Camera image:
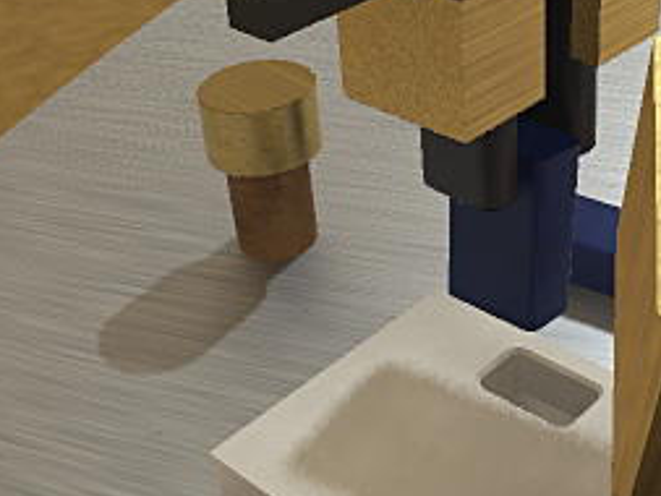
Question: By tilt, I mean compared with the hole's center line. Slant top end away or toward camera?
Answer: toward
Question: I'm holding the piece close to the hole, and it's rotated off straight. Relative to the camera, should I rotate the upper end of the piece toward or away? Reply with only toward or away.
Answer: toward
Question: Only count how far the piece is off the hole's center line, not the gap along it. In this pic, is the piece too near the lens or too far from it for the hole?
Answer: Too far
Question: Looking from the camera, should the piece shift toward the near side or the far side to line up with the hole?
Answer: Near side
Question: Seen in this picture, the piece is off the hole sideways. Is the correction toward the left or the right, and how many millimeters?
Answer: Toward the right, 6 mm
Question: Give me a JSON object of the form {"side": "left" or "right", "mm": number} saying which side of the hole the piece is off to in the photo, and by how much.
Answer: {"side": "left", "mm": 6}
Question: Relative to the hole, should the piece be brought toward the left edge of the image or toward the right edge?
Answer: It should be brought toward the right edge.
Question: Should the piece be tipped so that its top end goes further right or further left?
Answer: left
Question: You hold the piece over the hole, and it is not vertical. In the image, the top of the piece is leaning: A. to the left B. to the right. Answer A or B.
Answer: B
